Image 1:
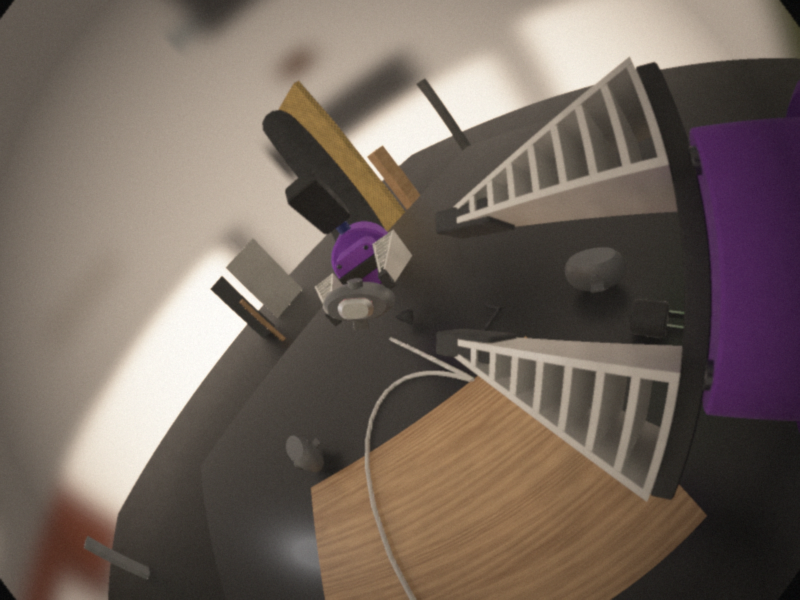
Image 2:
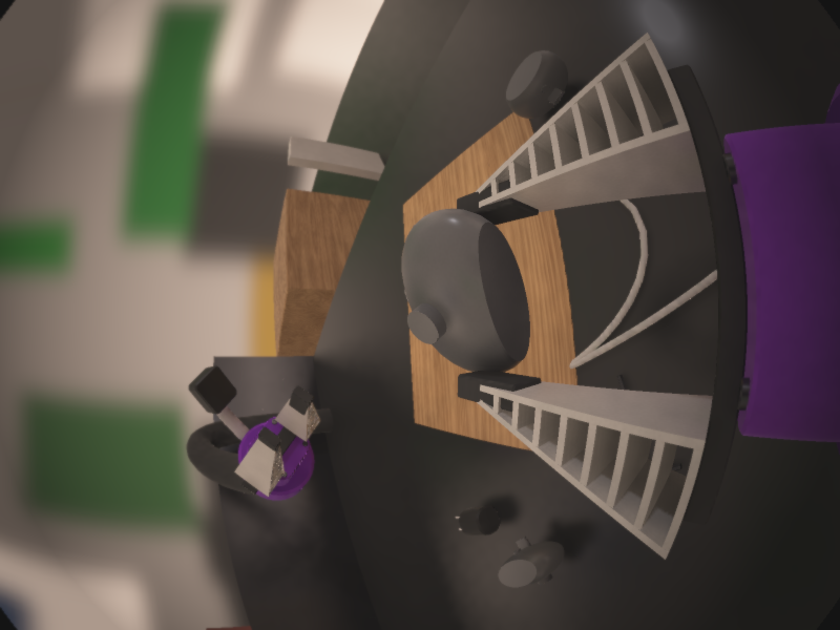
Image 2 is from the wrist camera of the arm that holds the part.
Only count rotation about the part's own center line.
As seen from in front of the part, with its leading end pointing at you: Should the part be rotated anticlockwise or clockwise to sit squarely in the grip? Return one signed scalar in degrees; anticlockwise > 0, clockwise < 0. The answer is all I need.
31

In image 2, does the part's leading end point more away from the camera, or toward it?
away
